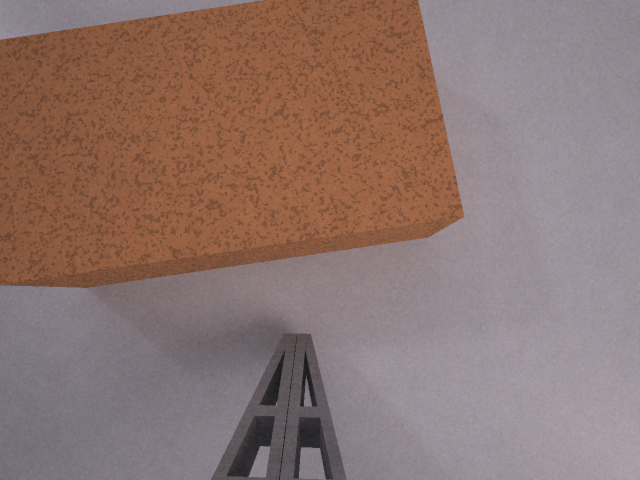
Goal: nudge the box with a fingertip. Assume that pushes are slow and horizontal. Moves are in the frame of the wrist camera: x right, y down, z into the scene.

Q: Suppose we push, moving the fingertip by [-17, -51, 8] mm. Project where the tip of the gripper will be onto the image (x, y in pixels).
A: [251, 194]

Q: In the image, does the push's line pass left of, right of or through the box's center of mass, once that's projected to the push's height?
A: Through it

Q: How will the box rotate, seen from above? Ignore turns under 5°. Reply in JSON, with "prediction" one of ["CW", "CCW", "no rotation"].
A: {"prediction": "no rotation"}
